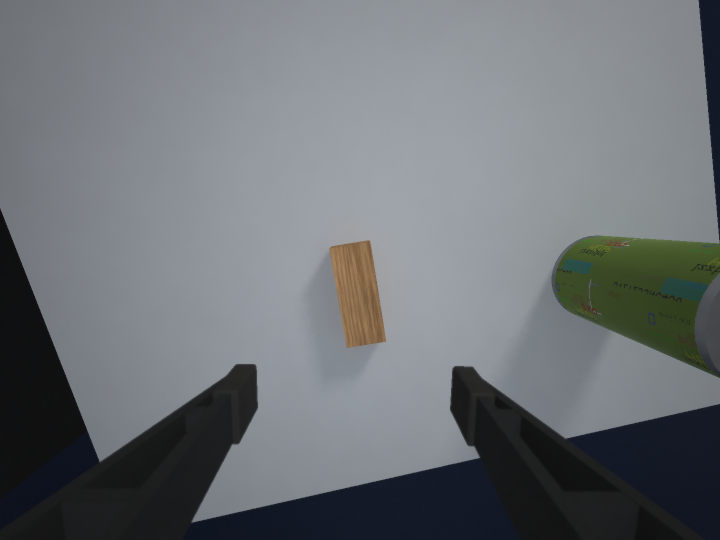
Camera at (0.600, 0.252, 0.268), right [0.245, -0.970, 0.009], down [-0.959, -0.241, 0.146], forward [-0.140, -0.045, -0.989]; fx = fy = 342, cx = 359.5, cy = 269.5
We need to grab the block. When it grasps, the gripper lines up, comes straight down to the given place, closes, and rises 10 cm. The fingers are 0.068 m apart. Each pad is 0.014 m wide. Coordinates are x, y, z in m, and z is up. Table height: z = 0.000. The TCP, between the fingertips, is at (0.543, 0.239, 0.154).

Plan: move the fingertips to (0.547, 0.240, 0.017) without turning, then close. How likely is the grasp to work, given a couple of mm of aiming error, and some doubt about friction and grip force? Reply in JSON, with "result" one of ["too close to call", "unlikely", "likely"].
{"result": "too close to call"}
